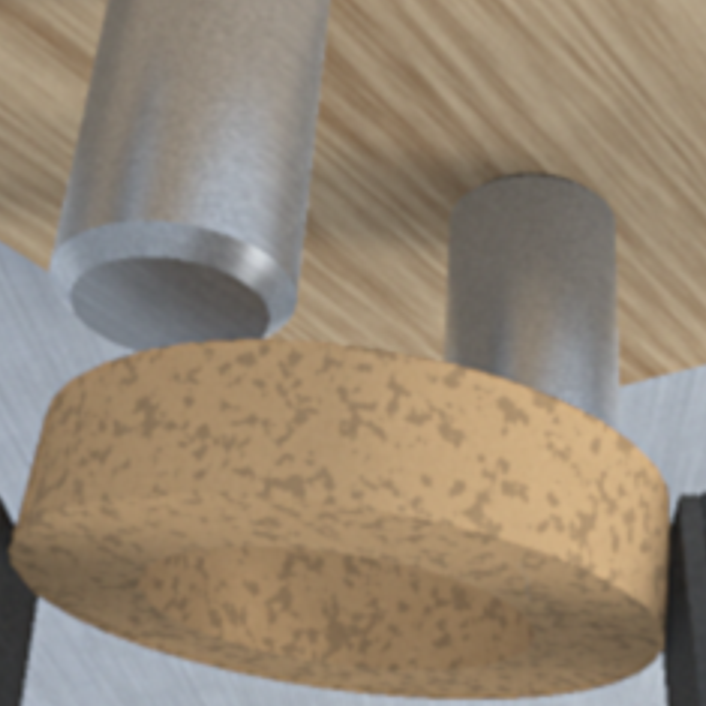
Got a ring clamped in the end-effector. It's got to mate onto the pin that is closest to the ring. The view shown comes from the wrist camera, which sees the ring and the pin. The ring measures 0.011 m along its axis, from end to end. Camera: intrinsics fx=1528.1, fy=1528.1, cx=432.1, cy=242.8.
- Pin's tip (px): (170, 310)
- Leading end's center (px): (356, 478)
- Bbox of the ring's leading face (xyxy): [47, 337, 669, 579]
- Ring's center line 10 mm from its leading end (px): (338, 600)
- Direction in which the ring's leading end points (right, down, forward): [0.12, -0.86, 0.49]
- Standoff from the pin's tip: 12.1 mm
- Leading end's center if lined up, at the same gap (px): (148, 444)
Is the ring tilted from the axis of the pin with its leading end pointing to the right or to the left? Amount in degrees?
Right, 4 deg
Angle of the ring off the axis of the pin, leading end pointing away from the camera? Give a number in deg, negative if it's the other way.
-4
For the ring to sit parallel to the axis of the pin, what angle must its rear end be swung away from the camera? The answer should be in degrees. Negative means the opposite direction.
-4
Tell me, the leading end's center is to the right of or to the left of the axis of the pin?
Right
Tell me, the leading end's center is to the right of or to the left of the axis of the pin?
Right
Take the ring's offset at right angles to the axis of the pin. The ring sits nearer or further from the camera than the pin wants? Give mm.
Further, 2.4 mm.
